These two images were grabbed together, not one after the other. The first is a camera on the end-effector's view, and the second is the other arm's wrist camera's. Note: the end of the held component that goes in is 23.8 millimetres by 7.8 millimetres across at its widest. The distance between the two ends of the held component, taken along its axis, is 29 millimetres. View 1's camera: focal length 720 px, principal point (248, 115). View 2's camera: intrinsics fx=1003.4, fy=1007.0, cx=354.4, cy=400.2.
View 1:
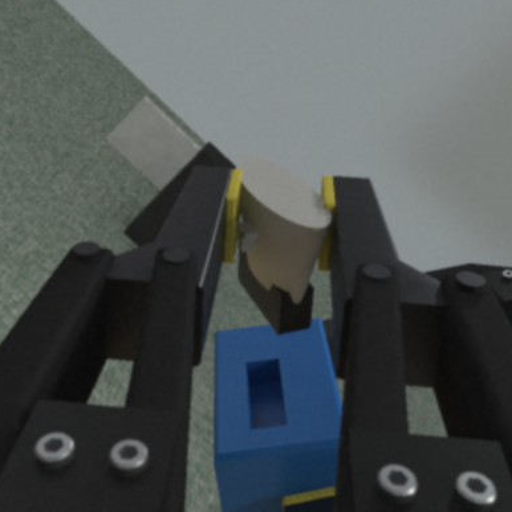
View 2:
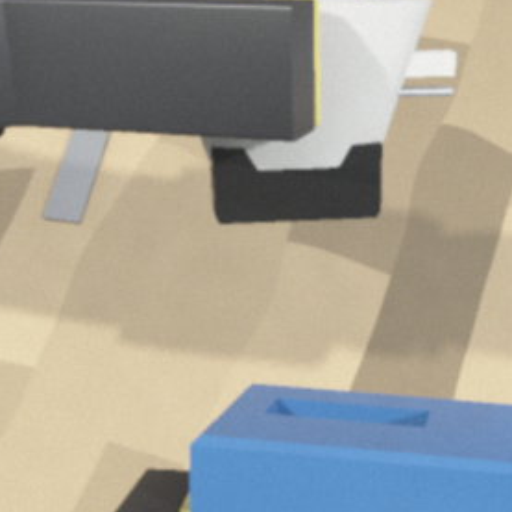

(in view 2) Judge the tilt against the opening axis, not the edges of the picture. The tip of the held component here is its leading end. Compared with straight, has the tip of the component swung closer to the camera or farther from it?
farther
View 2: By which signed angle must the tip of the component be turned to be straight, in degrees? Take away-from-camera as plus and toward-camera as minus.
-10°
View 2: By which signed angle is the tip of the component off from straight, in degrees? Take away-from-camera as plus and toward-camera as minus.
+10°
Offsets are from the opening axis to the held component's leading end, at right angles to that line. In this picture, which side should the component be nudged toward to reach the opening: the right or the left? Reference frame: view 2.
It should be nudged toward the right.
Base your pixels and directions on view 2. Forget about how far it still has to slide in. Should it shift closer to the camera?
No
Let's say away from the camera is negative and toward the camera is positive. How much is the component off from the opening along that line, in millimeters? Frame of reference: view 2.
+3.1 mm
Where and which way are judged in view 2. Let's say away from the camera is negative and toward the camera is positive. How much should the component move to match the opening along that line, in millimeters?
-3.1 mm
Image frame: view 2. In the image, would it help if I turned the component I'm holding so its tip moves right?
No
